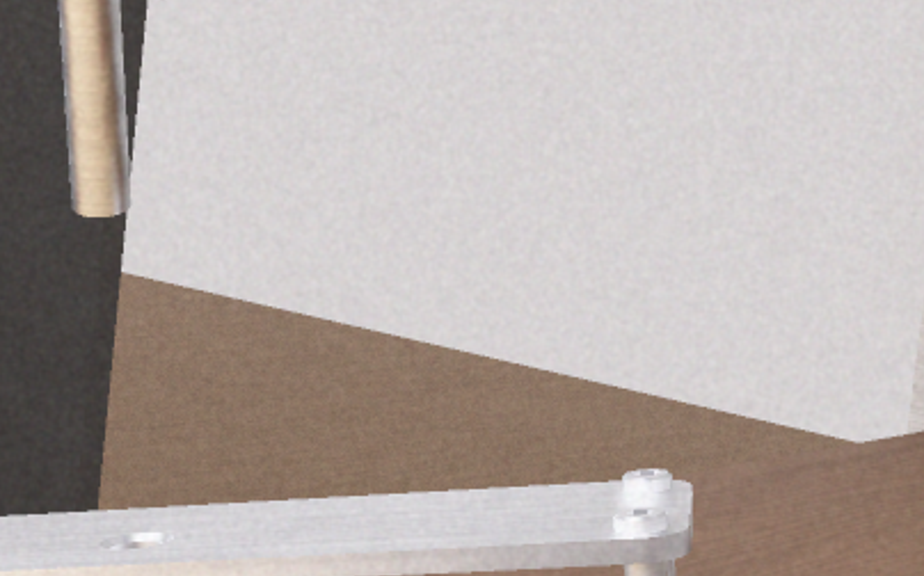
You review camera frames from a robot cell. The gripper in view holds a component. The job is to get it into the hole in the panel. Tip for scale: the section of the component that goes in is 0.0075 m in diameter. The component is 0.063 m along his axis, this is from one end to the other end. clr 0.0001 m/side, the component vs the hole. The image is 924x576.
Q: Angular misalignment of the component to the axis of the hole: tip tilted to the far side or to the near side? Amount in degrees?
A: Far side, 21°
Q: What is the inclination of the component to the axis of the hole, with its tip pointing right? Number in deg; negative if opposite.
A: -2
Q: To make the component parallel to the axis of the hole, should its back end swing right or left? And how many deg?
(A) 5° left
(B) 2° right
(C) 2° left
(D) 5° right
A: C
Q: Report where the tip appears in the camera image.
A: (101, 205)
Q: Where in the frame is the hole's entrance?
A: (136, 540)
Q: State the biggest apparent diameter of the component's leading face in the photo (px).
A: 59 px
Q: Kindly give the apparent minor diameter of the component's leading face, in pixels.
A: 24 px
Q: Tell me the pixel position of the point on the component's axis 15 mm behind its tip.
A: (94, 94)
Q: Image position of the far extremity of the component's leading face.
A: (100, 193)
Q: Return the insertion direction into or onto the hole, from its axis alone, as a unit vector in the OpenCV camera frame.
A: [0.10, 0.99, 0.04]
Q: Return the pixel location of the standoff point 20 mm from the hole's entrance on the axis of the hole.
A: (120, 384)
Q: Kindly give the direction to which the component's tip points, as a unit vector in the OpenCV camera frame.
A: [0.04, 0.92, 0.39]
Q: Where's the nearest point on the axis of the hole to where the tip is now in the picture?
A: (101, 205)
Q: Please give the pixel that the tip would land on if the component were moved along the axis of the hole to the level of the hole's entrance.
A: (135, 540)
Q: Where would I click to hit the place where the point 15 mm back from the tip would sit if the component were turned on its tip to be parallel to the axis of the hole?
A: (89, 86)
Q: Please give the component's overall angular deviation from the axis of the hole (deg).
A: 21°
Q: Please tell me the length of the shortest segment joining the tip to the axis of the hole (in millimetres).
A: 0.0 mm
